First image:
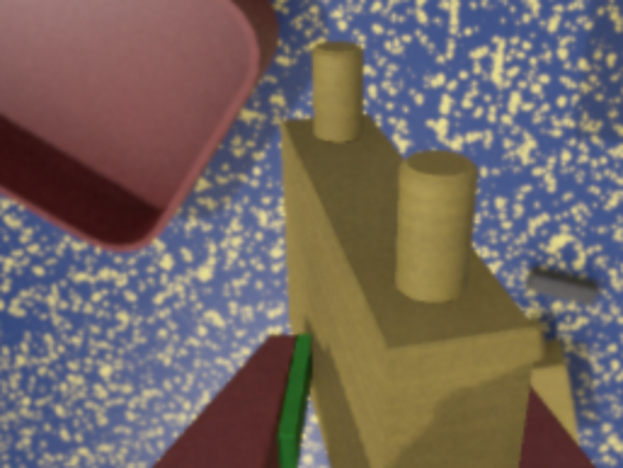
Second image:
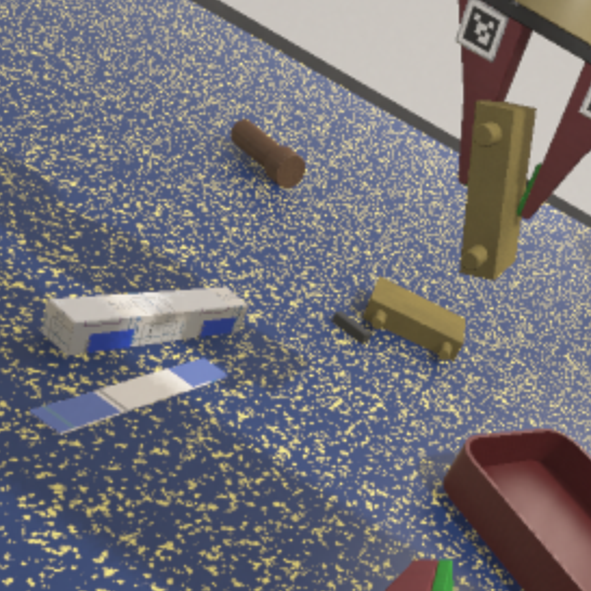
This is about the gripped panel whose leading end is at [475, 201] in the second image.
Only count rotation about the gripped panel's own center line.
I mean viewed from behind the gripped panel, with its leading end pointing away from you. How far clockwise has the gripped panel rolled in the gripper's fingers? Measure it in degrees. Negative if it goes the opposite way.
16
